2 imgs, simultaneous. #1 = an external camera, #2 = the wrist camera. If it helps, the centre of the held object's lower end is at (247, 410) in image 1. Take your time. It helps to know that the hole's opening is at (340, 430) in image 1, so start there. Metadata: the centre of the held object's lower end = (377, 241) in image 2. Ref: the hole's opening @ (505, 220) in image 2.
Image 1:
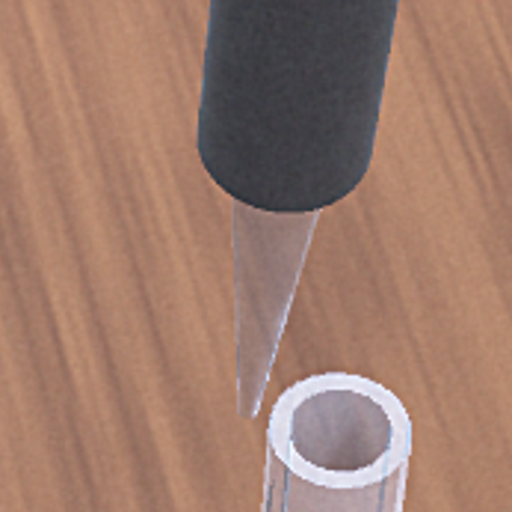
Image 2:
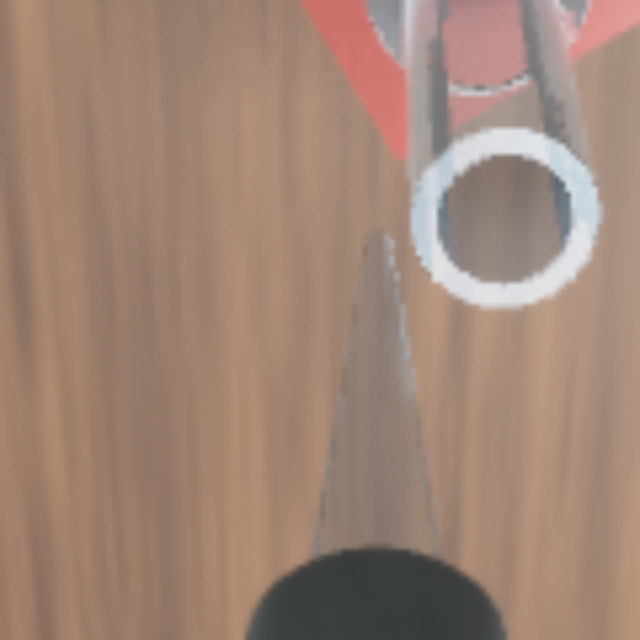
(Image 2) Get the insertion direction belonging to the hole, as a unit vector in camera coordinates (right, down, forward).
[0.00, -0.65, 0.76]
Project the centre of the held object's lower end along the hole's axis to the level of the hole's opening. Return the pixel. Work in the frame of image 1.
(245, 442)
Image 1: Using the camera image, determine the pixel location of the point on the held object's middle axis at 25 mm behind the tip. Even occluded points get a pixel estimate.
(266, 273)
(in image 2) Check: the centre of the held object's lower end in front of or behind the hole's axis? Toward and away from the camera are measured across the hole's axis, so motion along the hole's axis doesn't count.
in front
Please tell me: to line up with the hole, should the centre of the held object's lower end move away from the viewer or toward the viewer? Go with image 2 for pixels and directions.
away
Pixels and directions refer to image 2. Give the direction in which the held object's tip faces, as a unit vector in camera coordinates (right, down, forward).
[0.00, -0.73, 0.68]
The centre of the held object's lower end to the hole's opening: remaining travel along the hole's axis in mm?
5 mm
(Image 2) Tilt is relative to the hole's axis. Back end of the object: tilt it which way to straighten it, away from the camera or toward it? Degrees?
Toward the camera, 7°
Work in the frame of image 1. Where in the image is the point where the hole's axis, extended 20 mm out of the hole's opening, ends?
(353, 306)
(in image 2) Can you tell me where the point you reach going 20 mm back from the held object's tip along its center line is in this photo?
(377, 394)
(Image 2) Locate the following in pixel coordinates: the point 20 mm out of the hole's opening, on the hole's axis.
(518, 338)
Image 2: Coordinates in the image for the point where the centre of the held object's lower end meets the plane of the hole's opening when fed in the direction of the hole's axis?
(377, 211)
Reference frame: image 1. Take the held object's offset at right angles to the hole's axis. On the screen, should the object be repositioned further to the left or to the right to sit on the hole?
It should be repositioned further to the right.
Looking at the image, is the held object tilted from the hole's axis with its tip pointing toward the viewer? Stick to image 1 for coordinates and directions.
no
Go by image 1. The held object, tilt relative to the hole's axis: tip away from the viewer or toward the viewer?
away
